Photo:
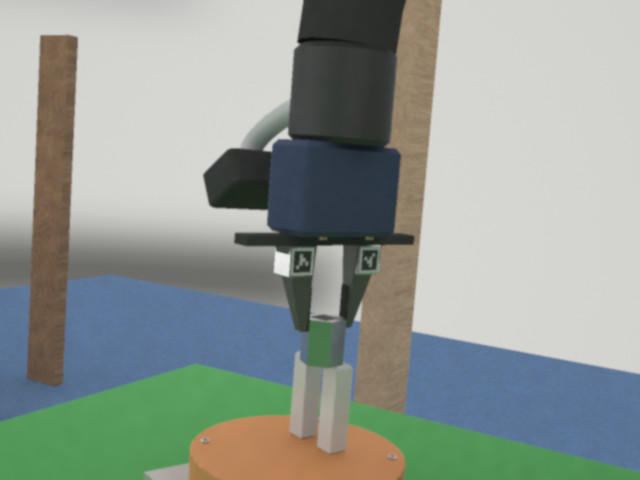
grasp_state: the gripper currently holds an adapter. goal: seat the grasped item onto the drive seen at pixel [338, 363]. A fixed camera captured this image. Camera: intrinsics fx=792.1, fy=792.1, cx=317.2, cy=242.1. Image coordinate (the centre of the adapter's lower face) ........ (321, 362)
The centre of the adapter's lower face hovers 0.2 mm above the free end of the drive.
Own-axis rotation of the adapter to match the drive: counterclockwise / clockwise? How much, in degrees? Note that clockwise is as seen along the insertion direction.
Clockwise, 11 deg
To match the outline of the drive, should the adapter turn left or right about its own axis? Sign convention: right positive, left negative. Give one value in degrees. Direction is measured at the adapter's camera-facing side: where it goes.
-11
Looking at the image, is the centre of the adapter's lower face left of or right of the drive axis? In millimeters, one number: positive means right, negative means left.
-10.2
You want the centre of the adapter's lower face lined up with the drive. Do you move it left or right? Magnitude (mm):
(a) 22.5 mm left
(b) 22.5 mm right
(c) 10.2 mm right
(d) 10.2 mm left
c
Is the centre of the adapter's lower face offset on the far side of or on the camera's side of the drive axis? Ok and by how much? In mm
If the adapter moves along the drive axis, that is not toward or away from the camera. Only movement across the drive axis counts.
Can't tell exactly from this view: somewhere between 10.0 mm to the camera's side and 1.0 mm to the far side. A closer look or another angle would help.
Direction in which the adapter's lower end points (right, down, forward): [-0.08, 0.99, 0.10]
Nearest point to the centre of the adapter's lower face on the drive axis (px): (338, 363)
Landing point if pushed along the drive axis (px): (321, 362)
